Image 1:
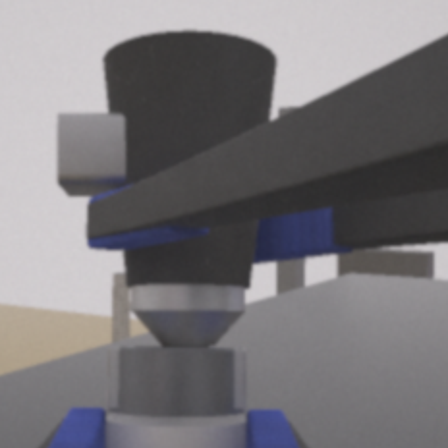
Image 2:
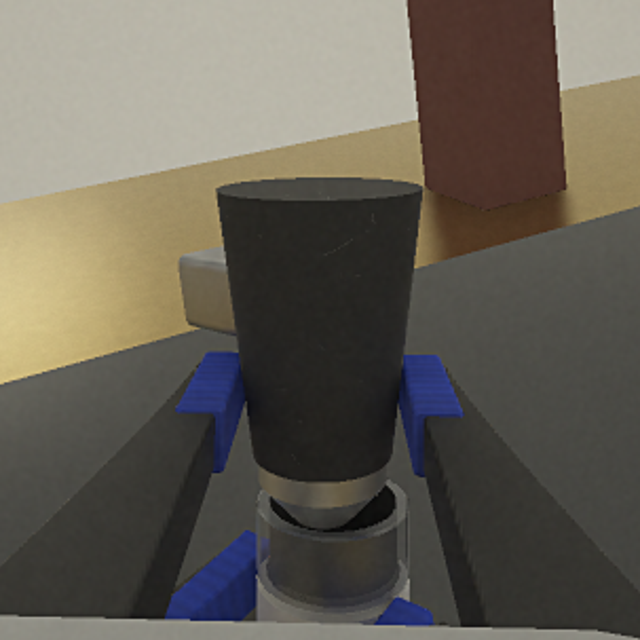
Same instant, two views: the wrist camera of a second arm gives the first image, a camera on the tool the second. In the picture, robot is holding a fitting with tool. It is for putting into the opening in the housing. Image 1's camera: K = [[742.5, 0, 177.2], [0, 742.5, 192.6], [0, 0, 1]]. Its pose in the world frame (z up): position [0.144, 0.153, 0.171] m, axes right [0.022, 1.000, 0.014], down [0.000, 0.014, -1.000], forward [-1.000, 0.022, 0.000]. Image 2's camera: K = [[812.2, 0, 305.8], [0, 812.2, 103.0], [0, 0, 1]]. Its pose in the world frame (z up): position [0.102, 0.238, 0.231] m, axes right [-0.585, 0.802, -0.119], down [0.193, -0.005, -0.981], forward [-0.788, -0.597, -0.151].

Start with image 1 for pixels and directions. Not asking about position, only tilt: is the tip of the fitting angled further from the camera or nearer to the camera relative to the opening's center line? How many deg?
Further, 1°

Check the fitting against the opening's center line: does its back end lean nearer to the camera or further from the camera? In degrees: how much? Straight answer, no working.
Nearer, 1°

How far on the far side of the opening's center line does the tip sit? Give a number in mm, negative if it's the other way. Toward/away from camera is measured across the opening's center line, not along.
-5.5

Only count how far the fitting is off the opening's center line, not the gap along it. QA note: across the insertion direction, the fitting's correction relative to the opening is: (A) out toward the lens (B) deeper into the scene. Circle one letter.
B

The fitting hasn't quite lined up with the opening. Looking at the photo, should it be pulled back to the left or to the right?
It should be pulled back to the left.

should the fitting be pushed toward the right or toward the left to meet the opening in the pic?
toward the left
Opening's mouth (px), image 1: (176, 347)
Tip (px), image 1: (187, 346)
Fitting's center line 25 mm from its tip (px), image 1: (188, 213)
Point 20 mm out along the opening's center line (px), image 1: (177, 244)
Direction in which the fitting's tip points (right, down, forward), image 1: [-0.01, 0.98, -0.18]
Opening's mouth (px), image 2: (332, 499)
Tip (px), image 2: (323, 513)
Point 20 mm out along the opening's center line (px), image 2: (332, 384)
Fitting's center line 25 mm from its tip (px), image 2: (321, 365)
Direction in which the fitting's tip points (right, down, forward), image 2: [0.01, 1.00, 0.01]
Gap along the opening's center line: 0.2 mm
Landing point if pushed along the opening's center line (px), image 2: (323, 515)
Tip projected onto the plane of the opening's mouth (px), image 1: (187, 347)
